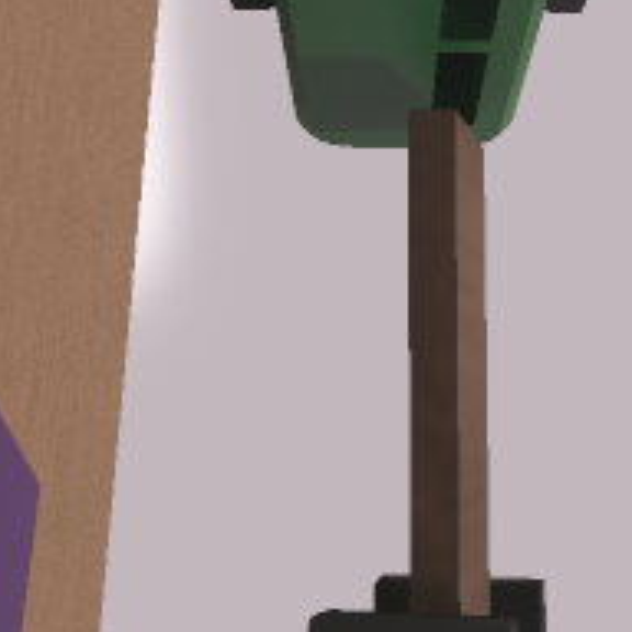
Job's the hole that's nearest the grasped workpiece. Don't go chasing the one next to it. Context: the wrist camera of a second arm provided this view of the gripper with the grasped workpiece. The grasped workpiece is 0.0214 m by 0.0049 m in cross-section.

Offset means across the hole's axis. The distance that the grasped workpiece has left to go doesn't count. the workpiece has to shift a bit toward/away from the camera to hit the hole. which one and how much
toward, 1.5 mm

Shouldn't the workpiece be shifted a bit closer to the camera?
Yes

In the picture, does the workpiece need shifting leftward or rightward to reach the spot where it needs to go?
It needs shifting rightward.

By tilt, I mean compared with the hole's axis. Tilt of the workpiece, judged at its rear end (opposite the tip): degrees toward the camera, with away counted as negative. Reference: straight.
-7°

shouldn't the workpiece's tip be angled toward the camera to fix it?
no

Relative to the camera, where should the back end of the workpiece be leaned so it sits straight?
Toward the camera
